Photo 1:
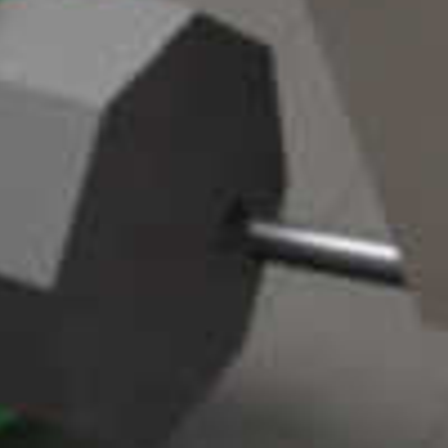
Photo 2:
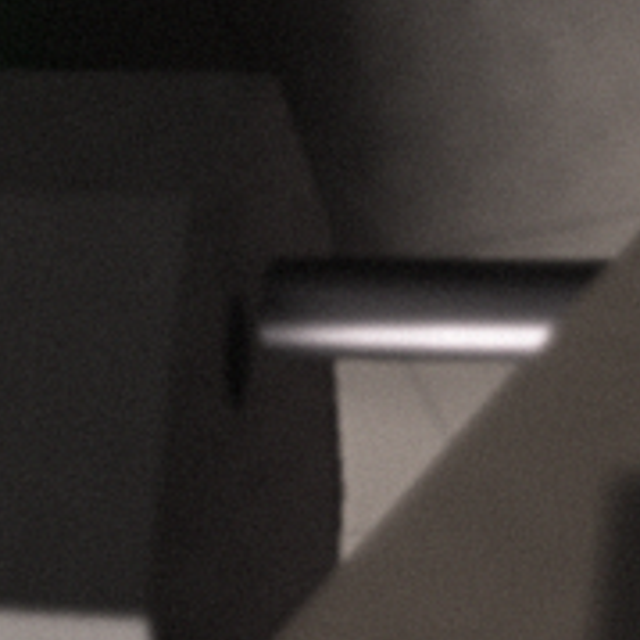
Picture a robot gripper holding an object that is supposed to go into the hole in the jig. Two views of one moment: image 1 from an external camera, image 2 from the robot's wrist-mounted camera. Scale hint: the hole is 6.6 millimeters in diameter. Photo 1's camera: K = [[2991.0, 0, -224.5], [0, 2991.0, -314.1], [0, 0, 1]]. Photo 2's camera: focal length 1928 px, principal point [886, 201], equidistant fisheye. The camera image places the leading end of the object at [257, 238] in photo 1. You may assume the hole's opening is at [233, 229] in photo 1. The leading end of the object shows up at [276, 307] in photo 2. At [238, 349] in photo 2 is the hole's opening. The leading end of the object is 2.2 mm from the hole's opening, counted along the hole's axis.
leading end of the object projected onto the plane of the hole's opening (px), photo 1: [241, 234]
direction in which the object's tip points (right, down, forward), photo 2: [-1.00, 0.00, 0.00]
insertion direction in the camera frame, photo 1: [-0.78, -0.15, 0.60]
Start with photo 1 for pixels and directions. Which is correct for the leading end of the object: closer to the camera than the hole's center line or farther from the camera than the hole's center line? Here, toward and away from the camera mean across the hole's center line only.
farther
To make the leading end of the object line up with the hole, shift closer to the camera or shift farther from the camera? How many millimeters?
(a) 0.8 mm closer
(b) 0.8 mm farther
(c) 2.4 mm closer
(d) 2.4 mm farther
c
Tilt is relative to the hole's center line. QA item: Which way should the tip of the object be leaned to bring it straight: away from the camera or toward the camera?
The tip should be leaned 3° away from the camera.
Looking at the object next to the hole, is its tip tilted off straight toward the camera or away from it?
Its tip is tilted off toward the camera.
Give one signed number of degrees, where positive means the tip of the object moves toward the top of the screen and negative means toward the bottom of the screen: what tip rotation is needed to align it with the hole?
5
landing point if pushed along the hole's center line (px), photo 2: [236, 306]
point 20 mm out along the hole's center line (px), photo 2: [610, 358]
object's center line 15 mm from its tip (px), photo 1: [376, 261]
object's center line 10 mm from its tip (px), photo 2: [458, 309]
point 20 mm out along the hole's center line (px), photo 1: [385, 274]
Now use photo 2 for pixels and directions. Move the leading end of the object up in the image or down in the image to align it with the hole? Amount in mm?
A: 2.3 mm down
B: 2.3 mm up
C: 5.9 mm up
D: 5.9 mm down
A
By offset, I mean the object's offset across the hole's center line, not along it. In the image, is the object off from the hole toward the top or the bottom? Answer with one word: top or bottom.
top
